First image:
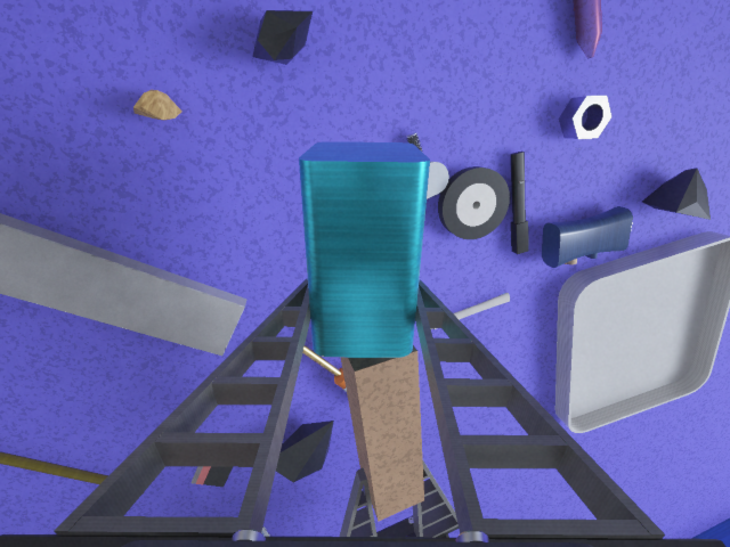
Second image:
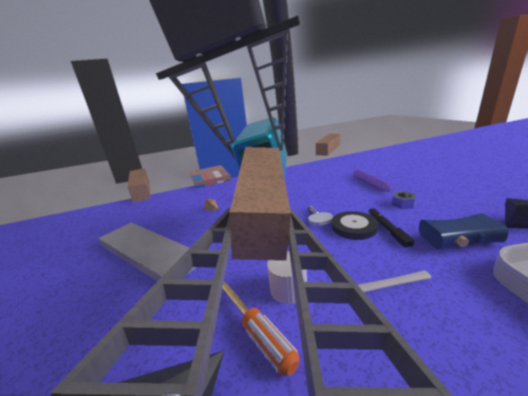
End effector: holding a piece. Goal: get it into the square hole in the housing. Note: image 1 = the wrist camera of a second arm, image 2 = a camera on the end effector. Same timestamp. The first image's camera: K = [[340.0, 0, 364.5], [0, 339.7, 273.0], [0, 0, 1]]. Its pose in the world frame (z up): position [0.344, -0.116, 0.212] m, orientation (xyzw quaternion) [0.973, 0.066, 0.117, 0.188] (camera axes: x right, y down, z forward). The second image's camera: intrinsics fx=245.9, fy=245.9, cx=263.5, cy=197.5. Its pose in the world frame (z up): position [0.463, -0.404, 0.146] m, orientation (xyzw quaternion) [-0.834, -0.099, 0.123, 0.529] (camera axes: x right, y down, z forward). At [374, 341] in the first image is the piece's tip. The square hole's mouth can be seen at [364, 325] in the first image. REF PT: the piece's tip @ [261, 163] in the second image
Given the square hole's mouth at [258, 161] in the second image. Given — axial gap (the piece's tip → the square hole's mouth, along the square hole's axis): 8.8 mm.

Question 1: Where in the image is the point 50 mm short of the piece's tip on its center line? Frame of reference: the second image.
[261, 186]
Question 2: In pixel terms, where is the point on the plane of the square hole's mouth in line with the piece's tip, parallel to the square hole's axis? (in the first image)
[375, 325]
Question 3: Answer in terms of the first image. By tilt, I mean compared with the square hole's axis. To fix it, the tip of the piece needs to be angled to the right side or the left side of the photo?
It needs to be angled to the right side.
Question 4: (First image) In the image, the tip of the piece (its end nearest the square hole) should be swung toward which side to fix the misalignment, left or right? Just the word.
right
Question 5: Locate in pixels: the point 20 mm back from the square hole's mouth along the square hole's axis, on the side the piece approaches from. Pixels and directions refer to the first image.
[364, 360]
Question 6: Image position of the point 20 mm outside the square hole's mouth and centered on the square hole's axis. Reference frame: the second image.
[255, 169]
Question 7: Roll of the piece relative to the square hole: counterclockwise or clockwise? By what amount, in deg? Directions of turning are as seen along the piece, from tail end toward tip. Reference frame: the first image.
clockwise, 20°
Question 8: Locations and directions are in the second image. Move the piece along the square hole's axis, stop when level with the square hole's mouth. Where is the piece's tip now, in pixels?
[262, 160]
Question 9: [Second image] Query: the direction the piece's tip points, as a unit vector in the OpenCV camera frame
[0.00, -0.46, 0.89]
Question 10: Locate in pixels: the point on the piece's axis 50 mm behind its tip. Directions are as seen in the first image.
[383, 416]
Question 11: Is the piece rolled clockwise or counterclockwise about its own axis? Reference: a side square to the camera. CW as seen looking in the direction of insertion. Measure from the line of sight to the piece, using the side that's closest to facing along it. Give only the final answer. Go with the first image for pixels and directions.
clockwise
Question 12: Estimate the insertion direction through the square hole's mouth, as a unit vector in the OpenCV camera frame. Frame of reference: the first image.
[0.01, -0.89, -0.45]
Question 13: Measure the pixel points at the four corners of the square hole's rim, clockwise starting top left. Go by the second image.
[237, 150], [268, 141], [278, 172], [248, 179]
